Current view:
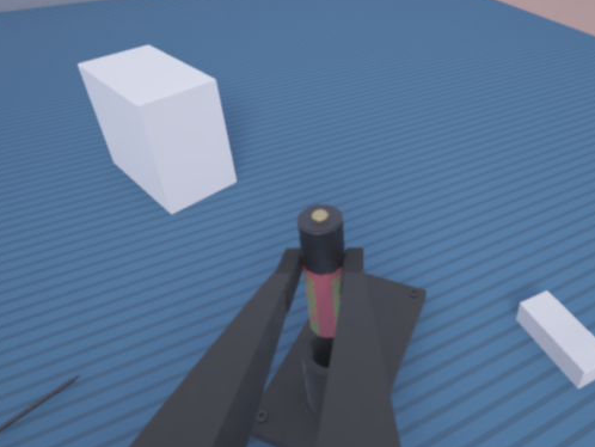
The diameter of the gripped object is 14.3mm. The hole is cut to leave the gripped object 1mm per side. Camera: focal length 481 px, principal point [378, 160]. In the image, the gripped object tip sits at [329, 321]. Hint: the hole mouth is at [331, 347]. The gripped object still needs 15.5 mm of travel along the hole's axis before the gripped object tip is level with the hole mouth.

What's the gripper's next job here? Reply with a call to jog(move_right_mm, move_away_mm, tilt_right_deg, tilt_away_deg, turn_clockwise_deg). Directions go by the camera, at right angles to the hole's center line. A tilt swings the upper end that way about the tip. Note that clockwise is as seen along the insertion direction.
jog(-0.3, -0.1, 0, 0, 0)
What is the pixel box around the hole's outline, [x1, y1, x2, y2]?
[310, 329, 352, 366]
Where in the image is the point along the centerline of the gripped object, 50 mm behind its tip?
[320, 217]
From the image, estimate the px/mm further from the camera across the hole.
2.2
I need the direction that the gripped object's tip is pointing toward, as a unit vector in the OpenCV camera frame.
[0.00, 0.83, 0.55]
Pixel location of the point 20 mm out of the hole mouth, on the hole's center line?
[327, 313]
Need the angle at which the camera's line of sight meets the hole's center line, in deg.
36°
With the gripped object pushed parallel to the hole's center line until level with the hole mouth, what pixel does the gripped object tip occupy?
[332, 347]
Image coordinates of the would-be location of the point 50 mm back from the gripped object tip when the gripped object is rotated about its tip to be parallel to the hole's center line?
[320, 217]
